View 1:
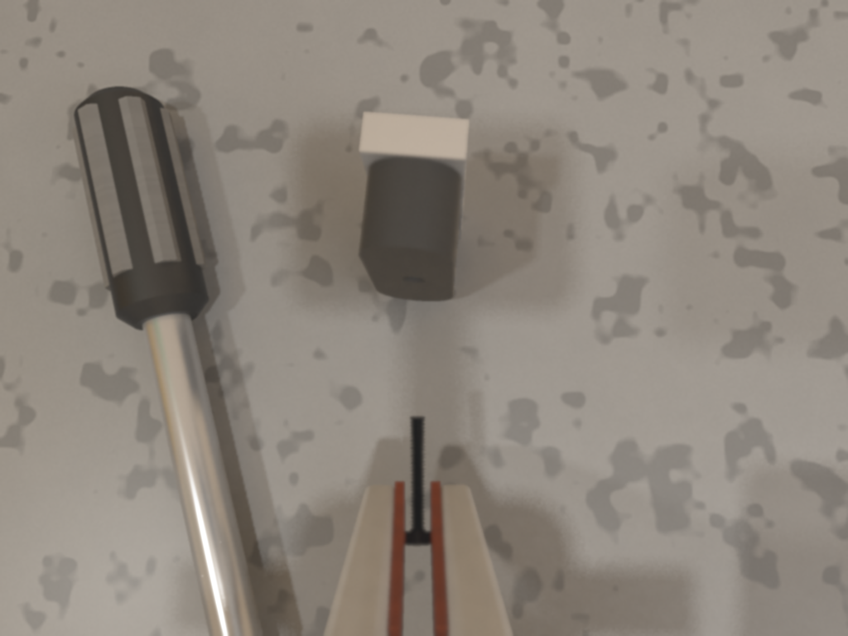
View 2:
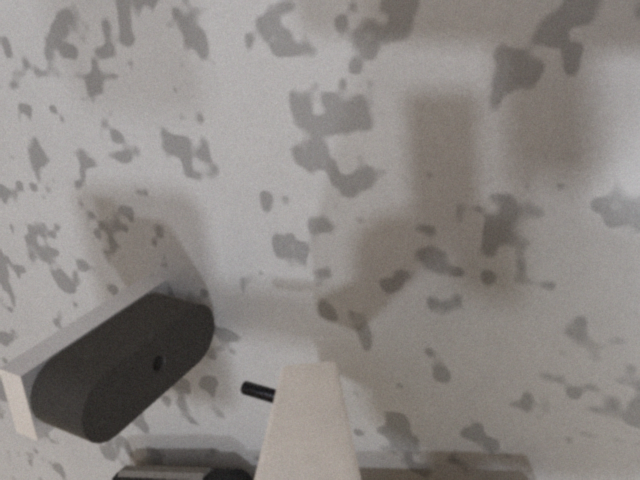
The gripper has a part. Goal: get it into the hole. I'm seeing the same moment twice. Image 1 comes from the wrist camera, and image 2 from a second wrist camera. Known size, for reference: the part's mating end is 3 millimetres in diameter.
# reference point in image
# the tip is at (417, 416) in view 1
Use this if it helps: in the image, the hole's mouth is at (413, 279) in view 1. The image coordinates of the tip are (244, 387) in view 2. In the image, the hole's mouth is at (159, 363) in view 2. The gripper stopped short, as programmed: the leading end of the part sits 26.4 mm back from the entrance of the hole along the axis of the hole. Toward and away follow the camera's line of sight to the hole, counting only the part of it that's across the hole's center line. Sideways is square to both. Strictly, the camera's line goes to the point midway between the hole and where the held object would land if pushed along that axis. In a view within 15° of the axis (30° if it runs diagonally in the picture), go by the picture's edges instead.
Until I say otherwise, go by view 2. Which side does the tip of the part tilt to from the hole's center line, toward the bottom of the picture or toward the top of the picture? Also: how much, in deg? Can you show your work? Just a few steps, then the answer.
Tip at (244, 387)
10 mm back along its center line: (282, 398)
If it were straight, that would be at (284, 400)
The difference has a component of 0.6 px toward the top of the picture
At about 4.99 px/mm, that's 0.6 / 4.99 = 0.1 mm
Its rear end leans asin(0.1 / 10) = 1° that way, so its tip points toward the bottom of the picture
Final answer: 1 degree down
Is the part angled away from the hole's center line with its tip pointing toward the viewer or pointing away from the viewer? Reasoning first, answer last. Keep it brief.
Tip at (244, 387)
10 mm back along its center line: (282, 398)
If it were straight, that would be at (284, 400)
The difference has a component of 2.8 px toward the viewer
At about 2.02 px/mm, that's 2.8 / 2.02 = 1.4 mm
Its rear end leans asin(1.4 / 10) = 8° that way, so its tip points away from the viewer
Final answer: Away
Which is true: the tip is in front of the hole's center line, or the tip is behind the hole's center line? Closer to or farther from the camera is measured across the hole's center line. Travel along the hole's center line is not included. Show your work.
View 2: tip at (244, 387), hole at (159, 363)
View 1: tip at (417, 416), hole at (413, 279)
Let g be the gap along the axis, d the offset away from view 2's camera, and s the offset downward in view 2
s ≈ -0.6 mm
In view 2 it looks 18.7 mm out along the axis: 0.81 g + 0.59 d = 18.7
In view 1 it looks 3.3 mm across the axis (right is positive): -0.63 d - 0.77 s = 3.3
Solving: g = 26.4 mm, d = -4.5 mm
Final answer: In front
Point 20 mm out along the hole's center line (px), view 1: (403, 381)
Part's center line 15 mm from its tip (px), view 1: (417, 500)
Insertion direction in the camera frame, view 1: [0.09, -0.98, 0.16]
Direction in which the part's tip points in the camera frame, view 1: [-0.01, -0.97, 0.25]
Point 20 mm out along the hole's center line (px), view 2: (228, 385)
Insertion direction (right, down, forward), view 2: [-0.89, -0.15, 0.43]
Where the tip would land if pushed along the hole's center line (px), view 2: (149, 357)
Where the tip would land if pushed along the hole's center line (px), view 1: (430, 278)
